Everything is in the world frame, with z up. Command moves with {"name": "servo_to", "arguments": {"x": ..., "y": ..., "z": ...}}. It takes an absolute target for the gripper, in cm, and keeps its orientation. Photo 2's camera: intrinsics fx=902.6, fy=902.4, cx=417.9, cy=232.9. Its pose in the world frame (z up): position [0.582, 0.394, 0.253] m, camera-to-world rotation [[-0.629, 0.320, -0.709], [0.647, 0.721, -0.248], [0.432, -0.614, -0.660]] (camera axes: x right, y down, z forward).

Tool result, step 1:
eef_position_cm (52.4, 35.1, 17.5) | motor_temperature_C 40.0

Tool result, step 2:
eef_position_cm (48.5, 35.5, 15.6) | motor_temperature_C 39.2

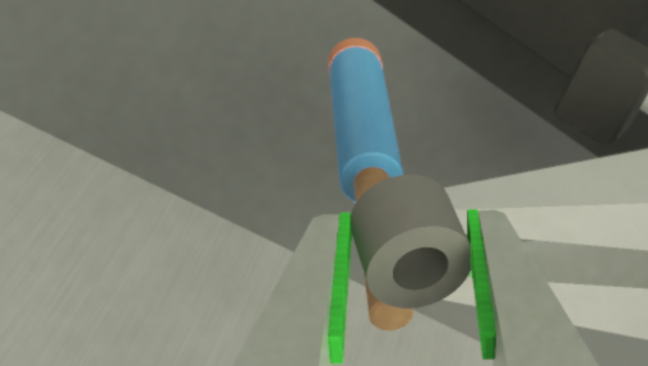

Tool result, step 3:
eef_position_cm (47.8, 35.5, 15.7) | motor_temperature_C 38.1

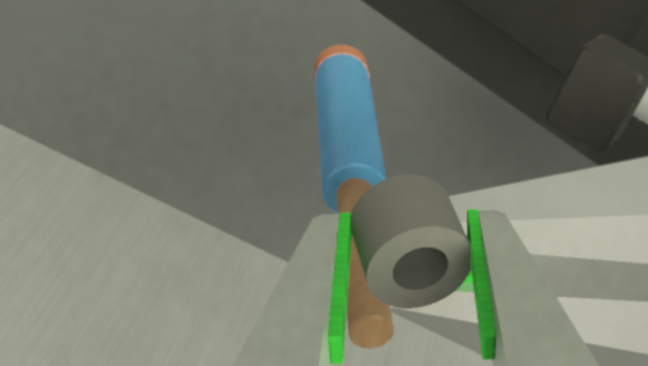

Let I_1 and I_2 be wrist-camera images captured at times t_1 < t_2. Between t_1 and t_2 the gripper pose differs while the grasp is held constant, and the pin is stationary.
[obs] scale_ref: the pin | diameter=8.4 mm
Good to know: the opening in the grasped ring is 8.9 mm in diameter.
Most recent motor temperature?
38.1 C

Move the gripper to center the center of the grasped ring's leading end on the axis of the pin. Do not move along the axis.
{"name": "servo_to", "arguments": {"x": 47.7, "y": 36.4, "z": 13.0}}
